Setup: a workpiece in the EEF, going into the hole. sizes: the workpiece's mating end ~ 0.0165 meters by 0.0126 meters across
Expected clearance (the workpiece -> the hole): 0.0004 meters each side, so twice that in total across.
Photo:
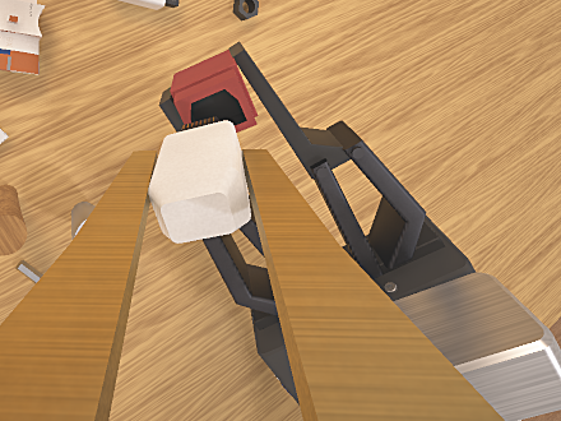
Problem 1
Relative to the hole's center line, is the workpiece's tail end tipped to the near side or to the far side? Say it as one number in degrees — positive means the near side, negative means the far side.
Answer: -1

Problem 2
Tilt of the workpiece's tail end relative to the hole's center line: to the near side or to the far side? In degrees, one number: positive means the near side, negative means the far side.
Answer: -1

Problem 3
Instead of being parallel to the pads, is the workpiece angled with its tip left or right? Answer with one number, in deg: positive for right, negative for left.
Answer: 3

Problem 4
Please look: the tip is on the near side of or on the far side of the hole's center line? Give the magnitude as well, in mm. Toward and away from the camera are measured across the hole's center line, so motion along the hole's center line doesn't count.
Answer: 6.2 mm to the far side

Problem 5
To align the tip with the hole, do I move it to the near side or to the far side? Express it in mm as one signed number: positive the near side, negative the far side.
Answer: 6.2

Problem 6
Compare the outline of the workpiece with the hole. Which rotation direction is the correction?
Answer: Counterclockwise

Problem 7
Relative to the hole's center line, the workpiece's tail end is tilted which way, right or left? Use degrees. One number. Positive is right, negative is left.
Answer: -3

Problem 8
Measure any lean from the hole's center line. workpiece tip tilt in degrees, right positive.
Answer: 3
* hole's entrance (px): [215, 113]
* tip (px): [204, 137]
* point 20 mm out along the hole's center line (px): [218, 135]
